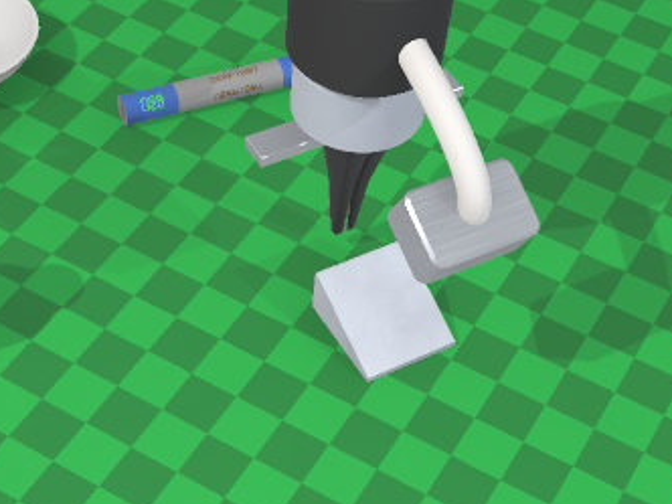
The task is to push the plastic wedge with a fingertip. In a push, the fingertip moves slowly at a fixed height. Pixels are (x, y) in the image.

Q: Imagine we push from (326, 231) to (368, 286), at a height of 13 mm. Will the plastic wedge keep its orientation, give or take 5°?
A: Yes.

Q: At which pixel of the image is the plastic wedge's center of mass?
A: (377, 304)

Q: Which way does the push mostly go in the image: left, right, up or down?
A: down
